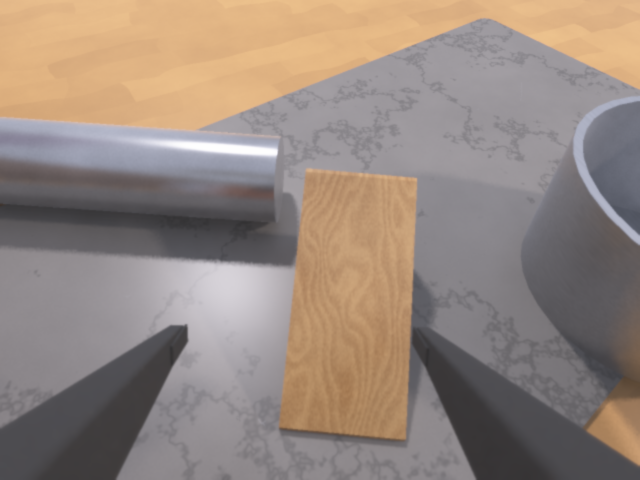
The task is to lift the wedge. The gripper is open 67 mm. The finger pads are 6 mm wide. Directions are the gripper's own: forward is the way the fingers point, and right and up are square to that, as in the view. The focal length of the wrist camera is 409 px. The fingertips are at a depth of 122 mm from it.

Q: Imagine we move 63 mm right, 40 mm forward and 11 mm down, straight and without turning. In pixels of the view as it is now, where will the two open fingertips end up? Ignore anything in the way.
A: [375, 315] and [537, 317]

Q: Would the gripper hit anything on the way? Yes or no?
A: Yes

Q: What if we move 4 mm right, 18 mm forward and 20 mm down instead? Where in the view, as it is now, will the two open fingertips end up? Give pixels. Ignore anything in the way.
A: [216, 364] and [406, 365]

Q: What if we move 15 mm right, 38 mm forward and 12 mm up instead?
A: [253, 260] and [426, 263]
